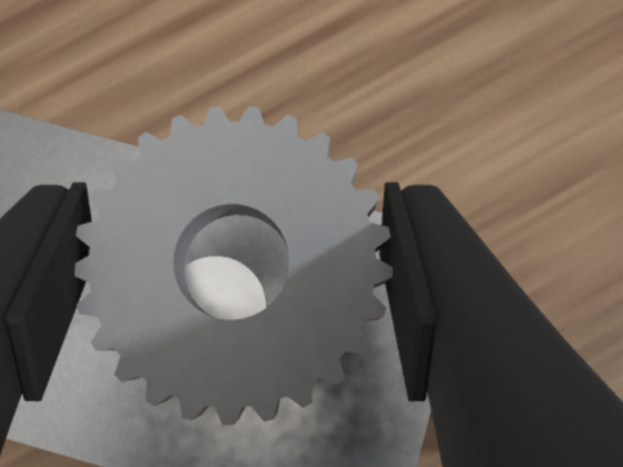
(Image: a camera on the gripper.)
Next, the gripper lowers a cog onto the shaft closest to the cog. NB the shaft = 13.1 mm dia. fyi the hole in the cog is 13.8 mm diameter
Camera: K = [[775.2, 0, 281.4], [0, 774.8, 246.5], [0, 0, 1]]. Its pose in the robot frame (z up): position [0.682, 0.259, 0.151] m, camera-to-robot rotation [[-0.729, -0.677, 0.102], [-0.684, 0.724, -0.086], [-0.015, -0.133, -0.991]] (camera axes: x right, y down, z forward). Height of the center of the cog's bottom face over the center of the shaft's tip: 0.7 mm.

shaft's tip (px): (214, 306)
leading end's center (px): (237, 268)
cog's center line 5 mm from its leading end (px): (233, 263)
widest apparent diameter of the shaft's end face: 102 px
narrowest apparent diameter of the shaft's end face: 100 px
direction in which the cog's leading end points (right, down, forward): [0.04, 0.13, 0.99]
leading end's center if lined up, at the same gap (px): (214, 306)
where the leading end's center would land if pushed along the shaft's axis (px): (237, 268)
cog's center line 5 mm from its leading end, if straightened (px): (234, 263)
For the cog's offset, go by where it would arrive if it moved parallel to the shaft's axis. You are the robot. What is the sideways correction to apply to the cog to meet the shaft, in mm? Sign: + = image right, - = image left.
-3 mm
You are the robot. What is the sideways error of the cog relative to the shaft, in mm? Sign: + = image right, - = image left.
+3 mm
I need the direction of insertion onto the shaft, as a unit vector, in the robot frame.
[0.00, 0.00, -1.00]
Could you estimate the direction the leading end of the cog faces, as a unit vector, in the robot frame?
[-0.02, -0.02, -1.00]
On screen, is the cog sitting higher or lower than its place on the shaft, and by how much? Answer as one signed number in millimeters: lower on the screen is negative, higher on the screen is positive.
+5 mm
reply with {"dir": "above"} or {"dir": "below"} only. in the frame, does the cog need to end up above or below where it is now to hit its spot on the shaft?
{"dir": "below"}
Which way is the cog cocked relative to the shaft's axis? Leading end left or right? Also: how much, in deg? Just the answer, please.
right, 1.6°
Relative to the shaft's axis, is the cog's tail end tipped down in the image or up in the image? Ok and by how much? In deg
0.0°
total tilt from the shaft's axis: 1.6°
